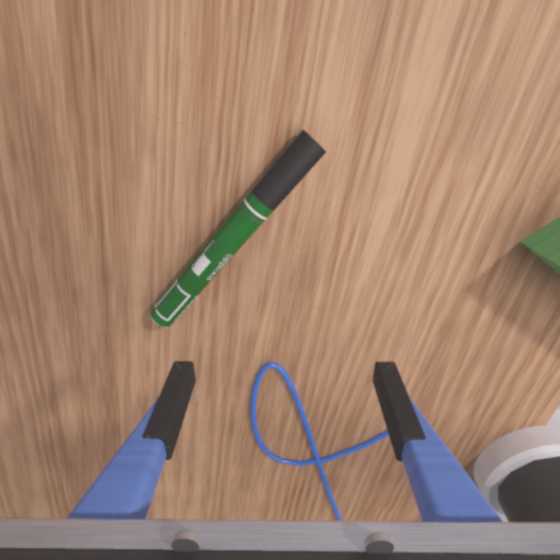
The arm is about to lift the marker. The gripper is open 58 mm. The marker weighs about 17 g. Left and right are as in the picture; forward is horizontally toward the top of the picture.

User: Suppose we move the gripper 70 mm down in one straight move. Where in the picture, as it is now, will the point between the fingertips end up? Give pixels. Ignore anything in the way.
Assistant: (284, 276)

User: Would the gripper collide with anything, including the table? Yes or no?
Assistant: No

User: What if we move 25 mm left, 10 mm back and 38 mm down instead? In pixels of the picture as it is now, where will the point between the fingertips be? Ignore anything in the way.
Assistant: (226, 330)

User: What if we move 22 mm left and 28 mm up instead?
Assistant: (199, 442)

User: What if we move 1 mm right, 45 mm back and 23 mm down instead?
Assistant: (285, 416)

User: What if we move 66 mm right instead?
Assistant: (487, 373)
